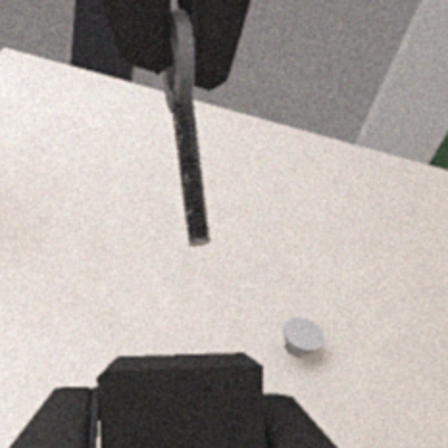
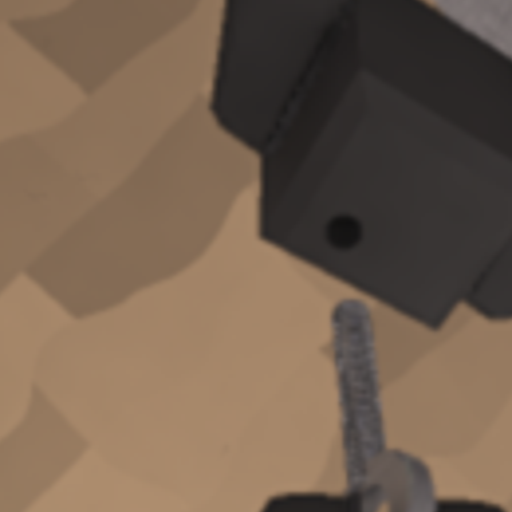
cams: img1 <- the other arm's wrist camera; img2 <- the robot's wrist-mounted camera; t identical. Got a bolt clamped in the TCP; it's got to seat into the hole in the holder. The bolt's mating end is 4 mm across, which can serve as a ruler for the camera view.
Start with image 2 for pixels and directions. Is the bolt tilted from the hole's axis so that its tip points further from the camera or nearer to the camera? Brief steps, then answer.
Tip at x=350, y=313
20 mm back along its center line: x=365, y=455
If it were straight, that would be at x=356, y=441
The difference has a component of 14.6 px further from the camera
At about 8.86 px/mm, that's 14.6 / 8.86 = 1.6 mm
Its back end leans asin(1.6 / 20) = 5° that way, so its tip points nearer to the camera
Final answer: Nearer
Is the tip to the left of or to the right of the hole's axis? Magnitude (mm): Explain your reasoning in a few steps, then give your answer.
Tip at x=350, y=313, hole at x=343, y=232
Gap along the axis ≈ 19.2 mm
Pushed straight in, it lands at x=345, y=213
Its miss has a component of 2.8 px to the right
Scale that way ≈ 9.18 px/mm
Offset = 2.8 / 9.18 = 0.3 mm
Final answer: 0.3 mm right
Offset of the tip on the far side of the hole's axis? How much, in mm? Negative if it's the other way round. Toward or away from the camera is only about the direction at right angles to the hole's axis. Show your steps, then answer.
Image 2: tip at x=350, y=313, hole at x=343, y=232
Image 1: tip at x=199, y=243, hole at x=195, y=359
Let g be the gap along the axis, d the offset away from image 2's camera, and s the offset to the right in image 2
s ≈ 0.3 mm
In image 2 it looks 7.6 mm out along the axis: 0.5 g + 0.87 d = 7.6
In image 1 it looks 19.3 mm out along the axis: 1.0 g - 0.04 d + 0.04 s = 19.3
Solving: g = 19.2 mm, d = -2.3 mm
Final answer: -2.3
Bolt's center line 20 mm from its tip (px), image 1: x=184, y=122
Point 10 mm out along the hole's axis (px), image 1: x=193, y=300
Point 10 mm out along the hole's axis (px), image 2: x=346, y=282
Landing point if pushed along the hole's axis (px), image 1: x=203, y=358
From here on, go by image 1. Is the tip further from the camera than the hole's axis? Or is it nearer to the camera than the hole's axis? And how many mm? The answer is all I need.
1.8 mm nearer
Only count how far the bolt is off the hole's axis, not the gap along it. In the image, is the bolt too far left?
No
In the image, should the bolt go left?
Yes
